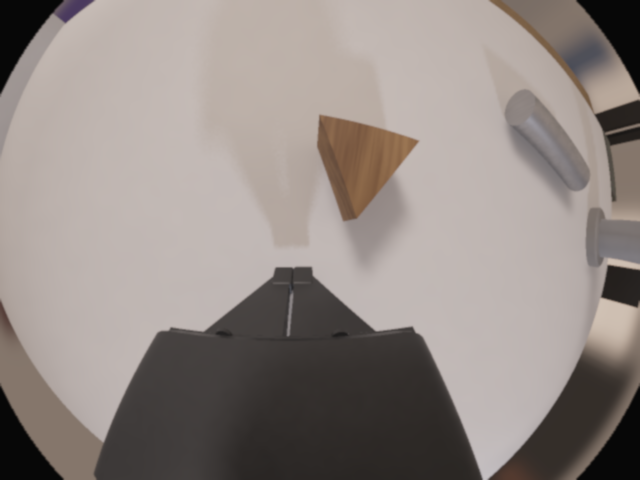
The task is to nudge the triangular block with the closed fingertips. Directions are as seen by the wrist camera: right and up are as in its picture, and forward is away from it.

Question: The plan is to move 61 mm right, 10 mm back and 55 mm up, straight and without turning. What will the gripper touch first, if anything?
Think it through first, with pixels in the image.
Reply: Path of the gripper's tip: [293, 272] to [409, 167]
Height above the table: 9 mm to 18 mm
After 36 mm, a finger hits the triangular block at [347, 220].
Answer: The triangular block
